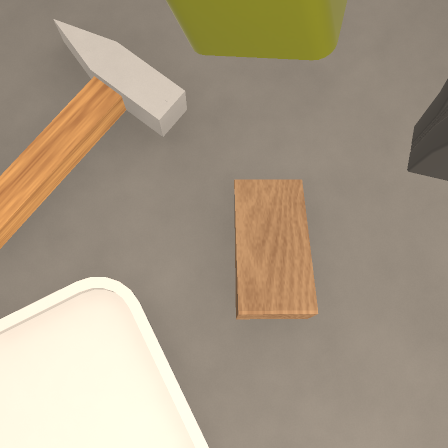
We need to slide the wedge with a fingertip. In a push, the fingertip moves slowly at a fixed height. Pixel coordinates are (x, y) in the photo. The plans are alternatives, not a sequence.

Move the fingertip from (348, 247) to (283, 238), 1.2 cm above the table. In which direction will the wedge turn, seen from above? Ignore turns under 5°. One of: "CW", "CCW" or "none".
CCW

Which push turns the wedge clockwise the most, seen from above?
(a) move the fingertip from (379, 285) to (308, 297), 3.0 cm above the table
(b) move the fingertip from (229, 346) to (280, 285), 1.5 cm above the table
(a)

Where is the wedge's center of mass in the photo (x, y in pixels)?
(272, 264)
